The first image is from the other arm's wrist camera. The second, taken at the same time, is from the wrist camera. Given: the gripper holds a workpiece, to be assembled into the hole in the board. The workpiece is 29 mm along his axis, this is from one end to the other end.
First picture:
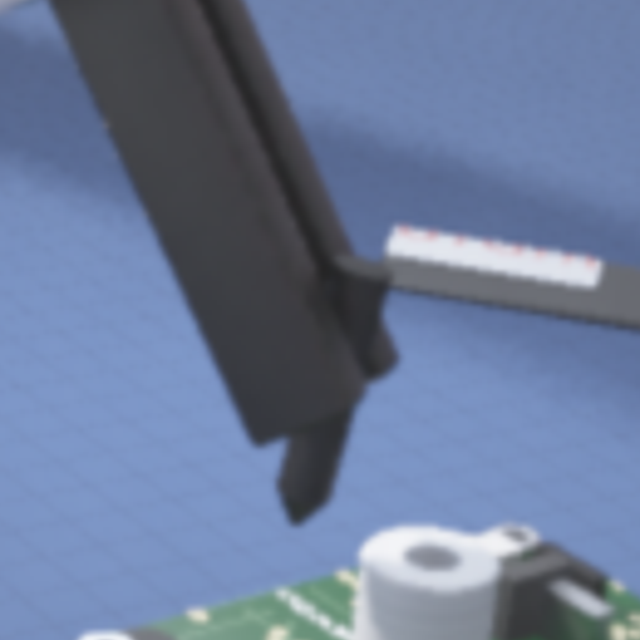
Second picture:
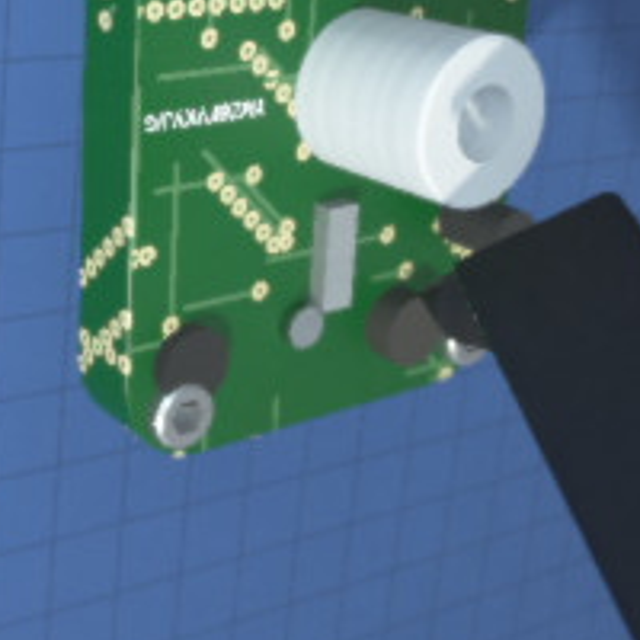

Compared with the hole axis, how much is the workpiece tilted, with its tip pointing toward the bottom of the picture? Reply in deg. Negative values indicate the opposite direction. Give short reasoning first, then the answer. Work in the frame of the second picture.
Tip at (426, 295)
10 mm back along its center line: (533, 319)
If it were straight, that would be at (527, 340)
The difference has a component of 21.2 px toward the top of the picture
At about 13.38 px/mm, that's 21.2 / 13.38 = 1.6 mm
Its back end leans asin(1.6 / 10) = 9° that way, so its tip points toward the bottom of the picture
So: 9
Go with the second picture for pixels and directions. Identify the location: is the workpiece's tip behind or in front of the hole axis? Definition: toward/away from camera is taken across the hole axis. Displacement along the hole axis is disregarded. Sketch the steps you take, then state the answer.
The second picture: tip at (426, 295), hole at (486, 124)
The first picture: tip at (294, 525), hole at (432, 557)
Let g be the gap along the axis, d the offset away from the second picture's camera, and s the offset downward in the second picture
s ≈ 14.9 mm
In the second picture it looks -0.4 mm out along the axis: 0.78 g + 0.62 d - 0.05 s = -0.4
In the first picture it looks 1.5 mm out along the axis: 0.9 g - 0.4 d - 0.16 s = 1.5
Solving: g = 2.9 mm, d = -3.1 mm
So: In front
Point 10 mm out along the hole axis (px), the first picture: (443, 473)
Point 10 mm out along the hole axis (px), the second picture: (589, 152)
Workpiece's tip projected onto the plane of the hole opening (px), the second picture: (399, 283)
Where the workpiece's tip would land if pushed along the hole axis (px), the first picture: (292, 549)
